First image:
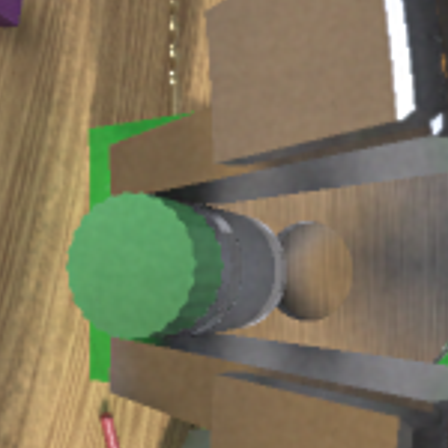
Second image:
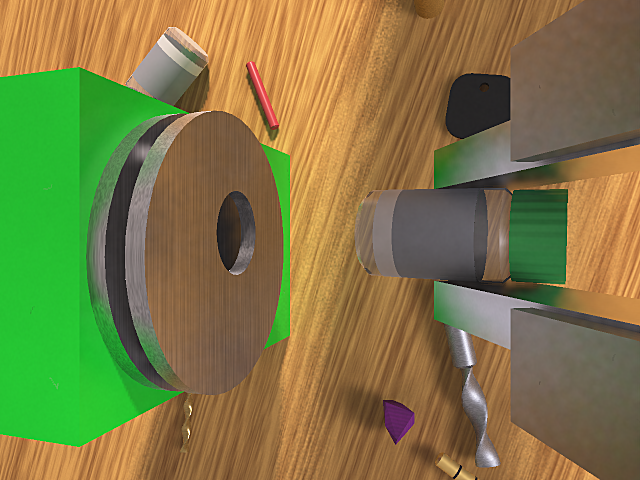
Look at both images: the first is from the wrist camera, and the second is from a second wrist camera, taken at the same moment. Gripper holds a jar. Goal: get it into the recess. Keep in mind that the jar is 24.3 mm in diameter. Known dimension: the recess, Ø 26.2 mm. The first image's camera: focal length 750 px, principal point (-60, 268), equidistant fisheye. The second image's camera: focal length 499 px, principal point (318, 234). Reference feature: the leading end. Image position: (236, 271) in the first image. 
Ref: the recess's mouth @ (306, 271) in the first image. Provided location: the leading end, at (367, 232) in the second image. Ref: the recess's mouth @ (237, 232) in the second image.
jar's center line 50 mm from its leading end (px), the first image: (130, 265)
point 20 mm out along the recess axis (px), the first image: (275, 271)
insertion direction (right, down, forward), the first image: [0.77, 0.00, 0.64]
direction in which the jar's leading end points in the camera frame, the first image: [0.67, 0.02, 0.74]
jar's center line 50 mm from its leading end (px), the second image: (562, 236)
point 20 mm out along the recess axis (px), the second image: (297, 232)
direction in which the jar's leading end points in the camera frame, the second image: [-0.90, -0.02, 0.44]
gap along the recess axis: 41.6 mm
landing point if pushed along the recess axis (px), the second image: (236, 232)
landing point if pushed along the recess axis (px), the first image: (308, 271)
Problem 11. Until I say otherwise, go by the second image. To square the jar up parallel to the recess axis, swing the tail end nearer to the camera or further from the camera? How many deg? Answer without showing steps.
further, 8°
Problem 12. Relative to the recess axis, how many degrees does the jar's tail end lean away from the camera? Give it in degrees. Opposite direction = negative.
-8
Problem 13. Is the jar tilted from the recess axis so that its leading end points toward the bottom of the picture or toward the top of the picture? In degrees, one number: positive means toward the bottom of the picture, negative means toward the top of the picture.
-1
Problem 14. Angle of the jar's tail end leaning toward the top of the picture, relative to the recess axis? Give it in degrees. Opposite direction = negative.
-1
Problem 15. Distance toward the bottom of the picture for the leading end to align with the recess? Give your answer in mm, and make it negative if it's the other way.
0.0
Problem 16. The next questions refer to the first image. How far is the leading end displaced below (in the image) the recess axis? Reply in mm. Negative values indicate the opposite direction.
0.0
